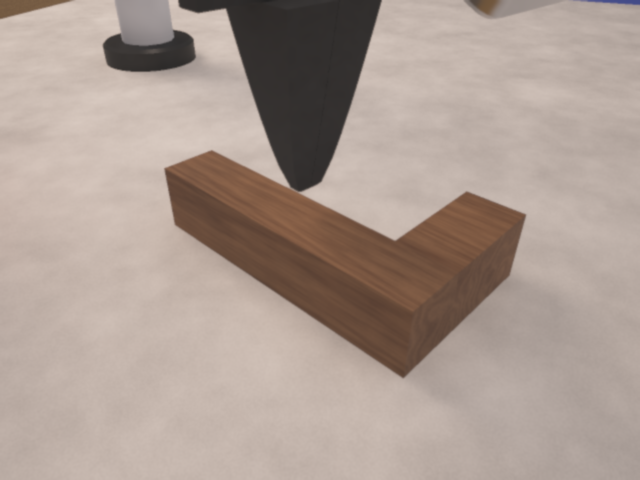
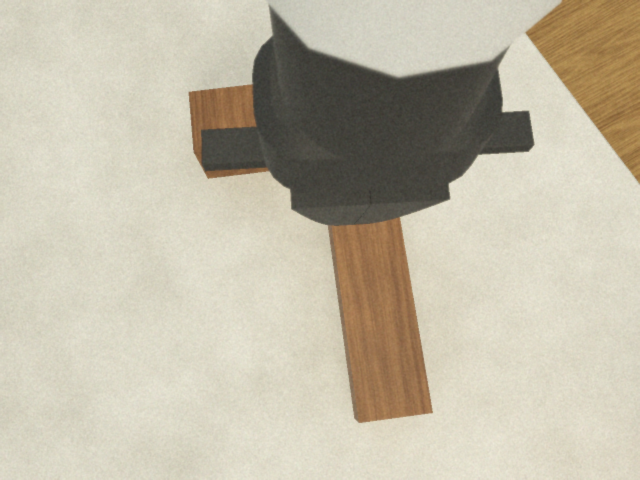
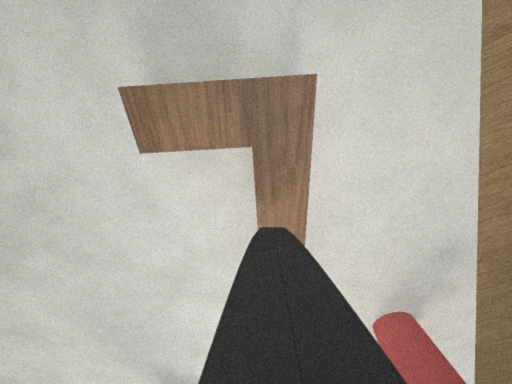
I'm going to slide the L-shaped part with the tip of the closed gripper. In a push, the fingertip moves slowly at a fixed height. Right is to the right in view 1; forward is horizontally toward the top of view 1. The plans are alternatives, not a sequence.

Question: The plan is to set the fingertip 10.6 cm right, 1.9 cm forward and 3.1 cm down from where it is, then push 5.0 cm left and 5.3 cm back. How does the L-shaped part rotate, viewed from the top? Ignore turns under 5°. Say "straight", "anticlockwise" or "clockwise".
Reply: clockwise

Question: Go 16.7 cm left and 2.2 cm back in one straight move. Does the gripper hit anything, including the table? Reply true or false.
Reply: false

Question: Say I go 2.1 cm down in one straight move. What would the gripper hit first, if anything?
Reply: The L-shaped part

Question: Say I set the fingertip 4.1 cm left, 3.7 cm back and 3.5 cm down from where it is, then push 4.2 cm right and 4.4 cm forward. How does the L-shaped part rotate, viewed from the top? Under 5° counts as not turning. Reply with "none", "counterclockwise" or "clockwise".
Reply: clockwise

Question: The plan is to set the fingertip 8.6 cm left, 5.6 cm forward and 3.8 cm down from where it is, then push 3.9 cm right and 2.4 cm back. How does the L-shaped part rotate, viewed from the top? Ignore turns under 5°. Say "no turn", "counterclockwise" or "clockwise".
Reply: no turn

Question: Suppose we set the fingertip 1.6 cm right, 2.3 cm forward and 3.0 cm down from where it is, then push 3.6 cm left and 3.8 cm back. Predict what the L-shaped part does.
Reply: It slides, and turns counterclockwise by about 25° (seen from above).

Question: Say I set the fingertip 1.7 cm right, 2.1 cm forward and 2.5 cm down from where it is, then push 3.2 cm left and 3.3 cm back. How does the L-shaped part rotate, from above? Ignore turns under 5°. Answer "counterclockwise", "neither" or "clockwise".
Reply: counterclockwise

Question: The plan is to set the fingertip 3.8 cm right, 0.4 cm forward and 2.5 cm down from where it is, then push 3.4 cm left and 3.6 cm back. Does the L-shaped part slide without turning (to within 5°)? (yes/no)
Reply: no

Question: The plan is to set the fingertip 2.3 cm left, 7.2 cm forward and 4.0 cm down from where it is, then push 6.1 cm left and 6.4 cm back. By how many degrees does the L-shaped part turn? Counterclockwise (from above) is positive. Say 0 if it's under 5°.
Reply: 36
